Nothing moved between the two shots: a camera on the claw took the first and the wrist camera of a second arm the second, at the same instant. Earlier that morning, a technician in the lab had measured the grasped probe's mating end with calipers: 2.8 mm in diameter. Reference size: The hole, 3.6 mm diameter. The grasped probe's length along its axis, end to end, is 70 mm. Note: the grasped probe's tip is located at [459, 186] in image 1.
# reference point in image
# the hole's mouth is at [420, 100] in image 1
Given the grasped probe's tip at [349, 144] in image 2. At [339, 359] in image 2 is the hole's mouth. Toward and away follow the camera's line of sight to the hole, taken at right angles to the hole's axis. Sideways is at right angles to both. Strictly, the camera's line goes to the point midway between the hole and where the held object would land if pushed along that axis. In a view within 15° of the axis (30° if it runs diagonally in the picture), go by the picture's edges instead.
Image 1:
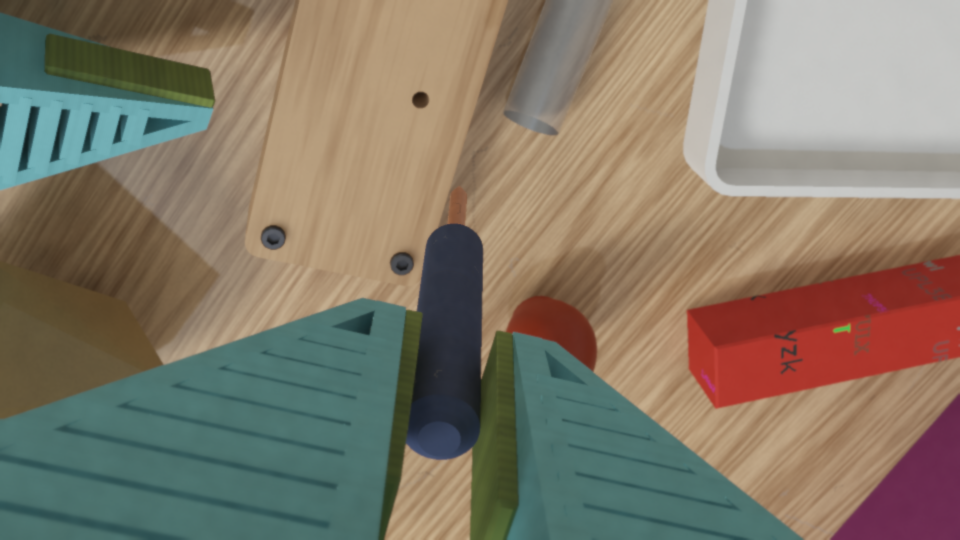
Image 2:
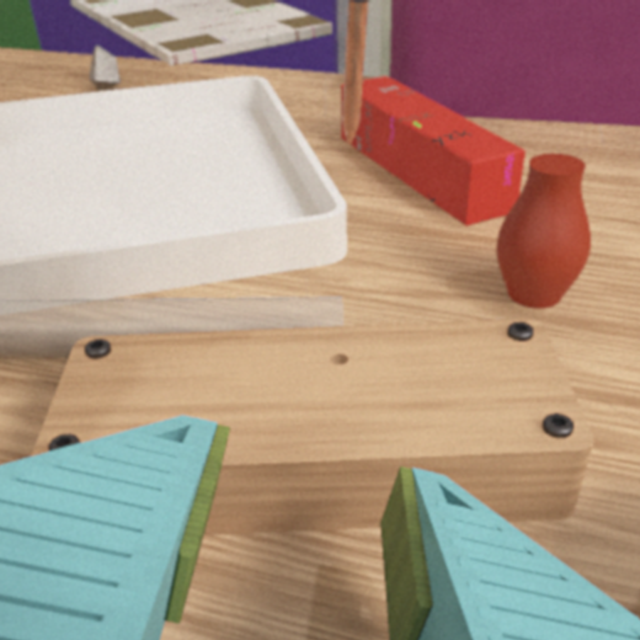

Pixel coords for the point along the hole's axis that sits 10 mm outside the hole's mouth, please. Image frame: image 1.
[426, 114]
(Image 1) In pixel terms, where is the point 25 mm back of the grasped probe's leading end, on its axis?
[454, 250]
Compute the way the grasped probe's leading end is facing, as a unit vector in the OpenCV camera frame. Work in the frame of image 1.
[0.02, -0.45, 0.90]
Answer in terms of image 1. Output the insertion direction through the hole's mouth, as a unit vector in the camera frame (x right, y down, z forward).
[-0.16, -0.44, 0.88]
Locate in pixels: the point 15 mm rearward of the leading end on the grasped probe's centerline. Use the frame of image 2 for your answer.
[355, 51]
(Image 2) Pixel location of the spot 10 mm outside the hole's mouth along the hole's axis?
[338, 315]
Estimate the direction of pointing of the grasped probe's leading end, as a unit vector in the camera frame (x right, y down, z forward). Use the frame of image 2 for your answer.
[-0.03, 0.65, 0.76]
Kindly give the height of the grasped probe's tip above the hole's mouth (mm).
41.1
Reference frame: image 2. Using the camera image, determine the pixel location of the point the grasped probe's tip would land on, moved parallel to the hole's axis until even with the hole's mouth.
[351, 351]
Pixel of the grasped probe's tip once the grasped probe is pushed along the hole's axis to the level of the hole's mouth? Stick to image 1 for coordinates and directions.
[429, 114]
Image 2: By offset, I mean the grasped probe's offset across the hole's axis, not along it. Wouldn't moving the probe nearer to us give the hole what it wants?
Yes
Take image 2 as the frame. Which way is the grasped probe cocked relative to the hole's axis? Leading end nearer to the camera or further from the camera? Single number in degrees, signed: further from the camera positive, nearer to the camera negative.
9.7
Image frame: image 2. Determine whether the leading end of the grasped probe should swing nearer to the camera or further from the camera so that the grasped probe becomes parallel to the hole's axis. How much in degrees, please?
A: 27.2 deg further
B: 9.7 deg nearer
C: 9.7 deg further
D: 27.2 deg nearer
B
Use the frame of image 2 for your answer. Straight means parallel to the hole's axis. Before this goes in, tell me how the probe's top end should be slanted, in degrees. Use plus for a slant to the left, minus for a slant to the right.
+3.6°
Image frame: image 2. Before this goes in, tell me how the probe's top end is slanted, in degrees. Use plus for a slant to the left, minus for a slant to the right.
-3.6°
